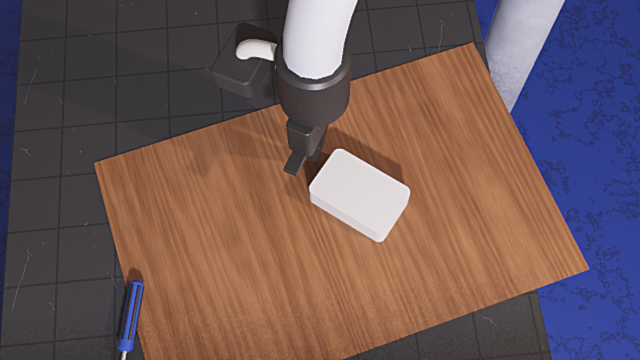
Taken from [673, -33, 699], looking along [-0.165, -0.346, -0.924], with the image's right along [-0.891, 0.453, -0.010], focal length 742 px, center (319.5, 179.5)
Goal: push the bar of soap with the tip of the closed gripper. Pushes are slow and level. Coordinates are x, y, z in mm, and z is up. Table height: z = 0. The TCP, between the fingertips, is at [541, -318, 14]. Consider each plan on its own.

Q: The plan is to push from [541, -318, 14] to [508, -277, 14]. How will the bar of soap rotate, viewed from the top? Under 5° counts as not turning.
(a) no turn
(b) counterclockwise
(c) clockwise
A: c

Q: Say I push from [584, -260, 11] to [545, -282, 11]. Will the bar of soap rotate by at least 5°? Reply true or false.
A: true

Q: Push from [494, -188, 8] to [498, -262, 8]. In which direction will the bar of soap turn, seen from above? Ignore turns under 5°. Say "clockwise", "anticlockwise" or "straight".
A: anticlockwise
